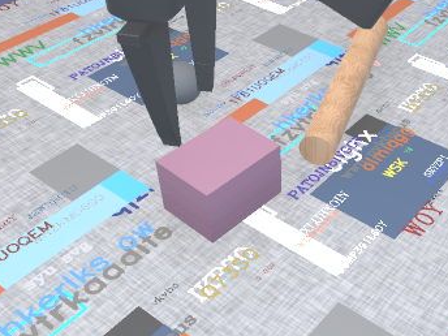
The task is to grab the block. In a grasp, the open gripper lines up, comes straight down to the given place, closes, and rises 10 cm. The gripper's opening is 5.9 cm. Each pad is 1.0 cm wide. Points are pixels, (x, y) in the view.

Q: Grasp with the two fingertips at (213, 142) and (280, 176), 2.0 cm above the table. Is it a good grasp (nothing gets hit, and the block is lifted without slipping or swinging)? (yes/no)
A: yes
